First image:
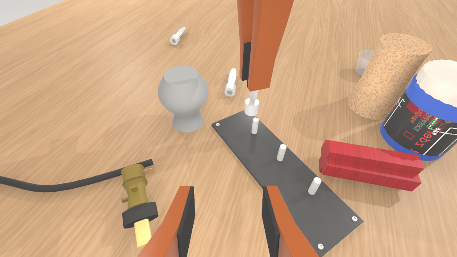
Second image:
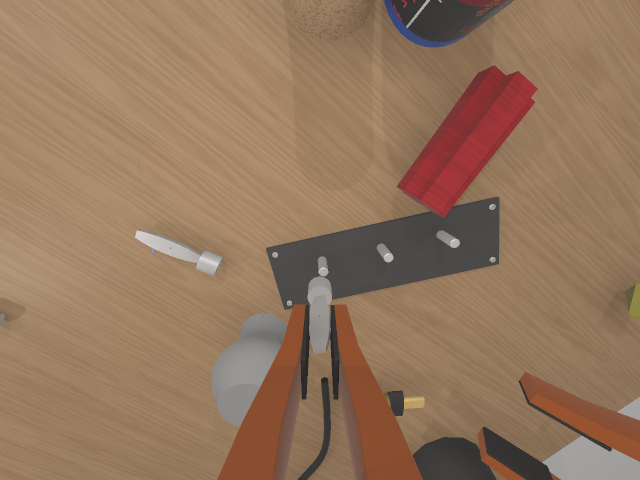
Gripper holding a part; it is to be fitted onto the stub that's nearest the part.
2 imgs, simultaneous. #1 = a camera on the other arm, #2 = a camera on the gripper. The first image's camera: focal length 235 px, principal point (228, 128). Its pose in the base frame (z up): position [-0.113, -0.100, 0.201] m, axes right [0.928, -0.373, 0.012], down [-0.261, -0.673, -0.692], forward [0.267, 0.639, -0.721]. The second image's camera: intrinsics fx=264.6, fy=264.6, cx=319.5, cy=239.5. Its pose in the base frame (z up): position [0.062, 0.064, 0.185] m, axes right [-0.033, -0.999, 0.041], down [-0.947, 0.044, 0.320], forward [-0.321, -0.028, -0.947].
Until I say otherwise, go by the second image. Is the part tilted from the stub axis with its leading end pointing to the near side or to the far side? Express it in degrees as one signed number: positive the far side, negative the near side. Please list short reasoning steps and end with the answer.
If it were straight, the part would be seen about 29° from end-on
It's seen about 28° from end-on
Its tail end leans 29 - 28 = 1° to the near side, so its leading end points to the far side
Final answer: 1

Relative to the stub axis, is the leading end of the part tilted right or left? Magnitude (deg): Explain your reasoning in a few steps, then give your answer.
Leading end at (319, 286)
50 mm back along its center line: (319, 338)
If it were straight, that would be at (324, 339)
The difference has a component of 4.3 px left
At about 2.19 px/mm, that's 4.3 / 2.19 = 2.0 mm
Its tail end leans asin(2.0 / 50) = 2° that way, so its leading end points right
Final answer: 2 degrees right

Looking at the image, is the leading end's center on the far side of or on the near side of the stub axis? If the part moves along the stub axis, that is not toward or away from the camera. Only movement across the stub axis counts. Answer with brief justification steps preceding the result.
The second image: leading end at (319, 286), stub at (323, 272)
The first image: leading end at (251, 111), stub at (255, 119)
Let g be the gap along the axis, d the offset away from the second image's camera, and s the offset to the right in the second image
s ≈ -3.4 mm
In the second image it looks 8.7 mm out along the axis: 0.44 g + 0.9 d + 0.02 s = 8.7
In the first image it looks 7.2 mm out along the axis: 0.73 g - 0.4 d - 0.56 s = 7.2
Solving: g = 9.9 mm, d = 4.9 mm
Final answer: Far side

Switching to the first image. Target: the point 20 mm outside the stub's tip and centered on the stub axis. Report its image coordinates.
(257, 105)

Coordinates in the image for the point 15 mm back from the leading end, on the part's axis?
(252, 100)

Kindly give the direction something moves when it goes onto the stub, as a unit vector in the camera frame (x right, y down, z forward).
[-0.01, 0.69, 0.72]

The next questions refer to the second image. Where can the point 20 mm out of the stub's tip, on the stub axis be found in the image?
(325, 287)

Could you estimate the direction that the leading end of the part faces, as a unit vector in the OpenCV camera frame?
[0.00, -0.31, 0.95]

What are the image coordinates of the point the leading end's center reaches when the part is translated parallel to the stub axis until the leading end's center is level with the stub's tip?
(319, 279)

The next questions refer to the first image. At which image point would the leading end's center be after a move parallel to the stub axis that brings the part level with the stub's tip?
(250, 118)

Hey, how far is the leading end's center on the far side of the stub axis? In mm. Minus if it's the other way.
0.0

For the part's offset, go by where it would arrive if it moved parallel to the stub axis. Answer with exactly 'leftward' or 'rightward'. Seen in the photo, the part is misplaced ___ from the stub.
leftward

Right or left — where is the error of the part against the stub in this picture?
Left

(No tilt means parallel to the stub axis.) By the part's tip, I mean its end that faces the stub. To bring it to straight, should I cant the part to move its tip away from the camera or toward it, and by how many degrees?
Tip away from the camera, 2°

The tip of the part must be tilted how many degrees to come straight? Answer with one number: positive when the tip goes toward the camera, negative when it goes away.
-2°
